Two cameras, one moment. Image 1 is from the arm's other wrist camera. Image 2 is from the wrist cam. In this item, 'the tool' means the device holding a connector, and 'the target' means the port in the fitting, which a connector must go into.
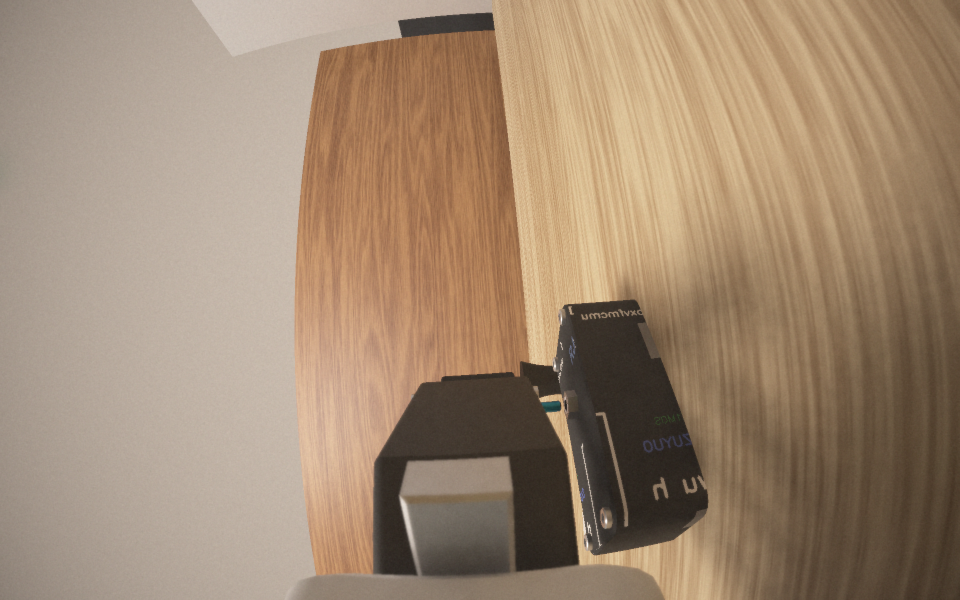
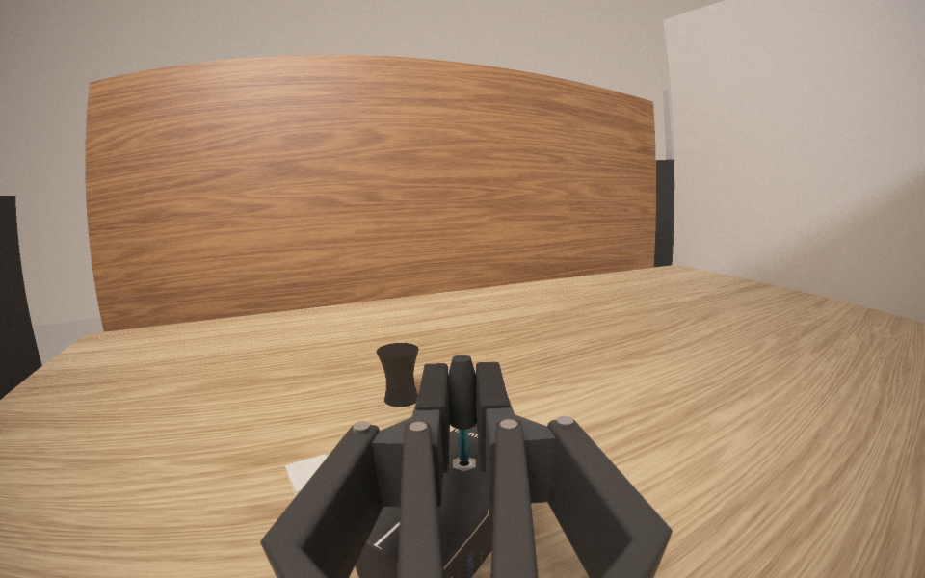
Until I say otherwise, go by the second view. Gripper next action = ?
It's lined up and straight, so slide it straight in.
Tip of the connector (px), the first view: (560, 405)
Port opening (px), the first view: (565, 405)
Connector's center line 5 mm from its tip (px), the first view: (547, 407)
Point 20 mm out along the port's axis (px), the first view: (510, 410)
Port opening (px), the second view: (464, 463)
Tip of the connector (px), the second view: (464, 459)
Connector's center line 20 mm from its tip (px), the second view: (463, 418)
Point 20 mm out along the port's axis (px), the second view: (463, 422)
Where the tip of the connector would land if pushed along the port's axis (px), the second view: (464, 463)
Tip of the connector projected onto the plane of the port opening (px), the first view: (565, 405)
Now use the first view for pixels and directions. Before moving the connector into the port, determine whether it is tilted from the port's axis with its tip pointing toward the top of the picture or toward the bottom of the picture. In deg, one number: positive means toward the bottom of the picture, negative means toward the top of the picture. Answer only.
0
